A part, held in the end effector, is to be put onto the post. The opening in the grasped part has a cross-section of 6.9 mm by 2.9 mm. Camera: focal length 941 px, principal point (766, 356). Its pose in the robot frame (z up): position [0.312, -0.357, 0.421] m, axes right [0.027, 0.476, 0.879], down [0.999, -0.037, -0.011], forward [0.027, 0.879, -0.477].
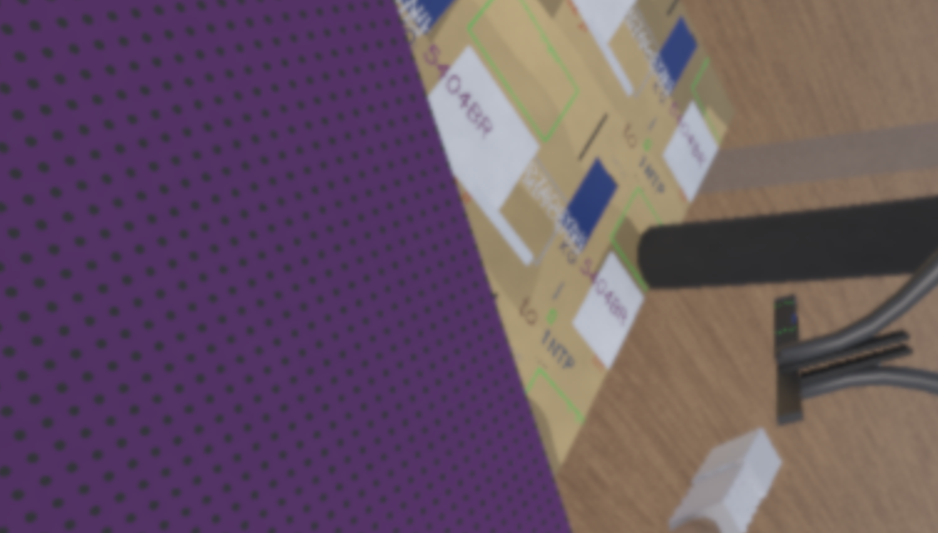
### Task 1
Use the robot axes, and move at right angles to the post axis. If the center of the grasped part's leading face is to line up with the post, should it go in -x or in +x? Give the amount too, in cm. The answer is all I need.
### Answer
-x, 0.36 cm
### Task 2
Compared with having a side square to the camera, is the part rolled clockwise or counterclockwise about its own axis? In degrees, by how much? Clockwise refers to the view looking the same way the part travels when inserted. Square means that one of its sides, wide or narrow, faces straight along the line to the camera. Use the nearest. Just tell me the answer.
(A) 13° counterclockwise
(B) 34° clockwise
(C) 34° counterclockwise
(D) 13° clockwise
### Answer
B
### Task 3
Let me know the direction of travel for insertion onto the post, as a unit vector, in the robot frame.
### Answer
[-0.25, 0.86, -0.44]
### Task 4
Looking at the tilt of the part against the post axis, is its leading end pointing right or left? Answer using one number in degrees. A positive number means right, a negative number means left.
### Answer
12
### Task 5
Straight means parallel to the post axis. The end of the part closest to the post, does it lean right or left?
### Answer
It leans right.
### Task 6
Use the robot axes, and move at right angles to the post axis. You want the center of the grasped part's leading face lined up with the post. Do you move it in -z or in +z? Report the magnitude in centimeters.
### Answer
+z, 0.93 cm
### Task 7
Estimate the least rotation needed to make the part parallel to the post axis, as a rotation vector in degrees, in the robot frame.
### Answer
[-12, -4, -1]
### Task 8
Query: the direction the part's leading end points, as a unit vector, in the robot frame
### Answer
[-0.29, 0.92, -0.24]
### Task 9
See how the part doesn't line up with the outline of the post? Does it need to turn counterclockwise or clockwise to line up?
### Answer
clockwise
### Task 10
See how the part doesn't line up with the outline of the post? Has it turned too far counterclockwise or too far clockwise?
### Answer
counterclockwise
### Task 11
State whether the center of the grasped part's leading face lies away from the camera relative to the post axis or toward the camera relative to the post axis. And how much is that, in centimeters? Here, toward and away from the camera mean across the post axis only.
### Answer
Away, 0.43 cm
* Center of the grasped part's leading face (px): (746, 455)
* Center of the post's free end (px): (789, 418)
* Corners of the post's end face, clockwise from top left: (775, 417), (801, 411), (804, 420), (778, 426)
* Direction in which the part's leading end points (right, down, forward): [0.22, -0.33, 0.92]
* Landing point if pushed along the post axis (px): (748, 434)
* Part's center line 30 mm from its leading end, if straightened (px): (741, 514)
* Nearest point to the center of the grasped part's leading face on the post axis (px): (790, 439)
